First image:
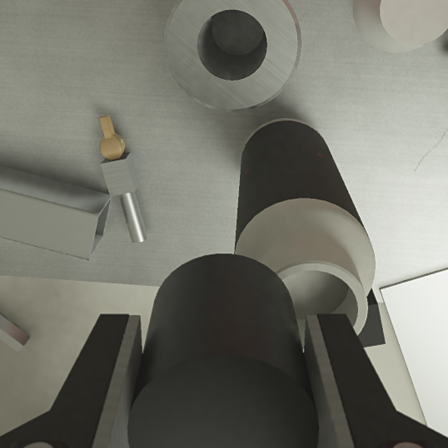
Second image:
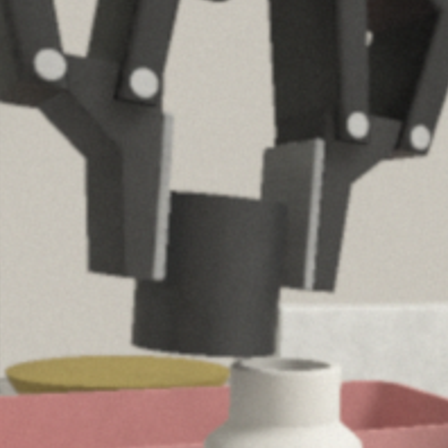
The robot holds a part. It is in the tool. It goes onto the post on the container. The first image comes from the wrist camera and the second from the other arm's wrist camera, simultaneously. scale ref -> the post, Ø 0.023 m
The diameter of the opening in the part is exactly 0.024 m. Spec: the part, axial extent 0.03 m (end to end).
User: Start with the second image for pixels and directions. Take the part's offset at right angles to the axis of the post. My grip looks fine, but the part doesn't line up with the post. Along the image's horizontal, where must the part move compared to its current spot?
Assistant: To the right of it.

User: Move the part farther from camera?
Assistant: Yes

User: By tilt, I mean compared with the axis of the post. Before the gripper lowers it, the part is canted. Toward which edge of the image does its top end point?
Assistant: Right

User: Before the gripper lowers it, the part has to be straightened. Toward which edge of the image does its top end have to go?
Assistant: Left
